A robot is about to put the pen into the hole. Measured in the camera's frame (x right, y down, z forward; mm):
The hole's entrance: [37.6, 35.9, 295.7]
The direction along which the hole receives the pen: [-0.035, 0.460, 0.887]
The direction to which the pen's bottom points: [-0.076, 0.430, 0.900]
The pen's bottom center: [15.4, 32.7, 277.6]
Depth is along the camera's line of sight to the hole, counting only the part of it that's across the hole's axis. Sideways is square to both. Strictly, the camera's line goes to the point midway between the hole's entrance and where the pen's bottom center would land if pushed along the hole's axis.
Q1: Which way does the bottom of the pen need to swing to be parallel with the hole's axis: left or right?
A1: Right
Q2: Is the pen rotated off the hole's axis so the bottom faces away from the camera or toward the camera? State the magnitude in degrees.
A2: Away, 1°
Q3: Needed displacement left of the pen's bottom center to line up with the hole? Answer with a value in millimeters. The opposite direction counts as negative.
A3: -19.6
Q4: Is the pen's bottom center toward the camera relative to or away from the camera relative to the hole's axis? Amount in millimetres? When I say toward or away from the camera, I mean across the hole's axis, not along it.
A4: Toward, 12.7 mm
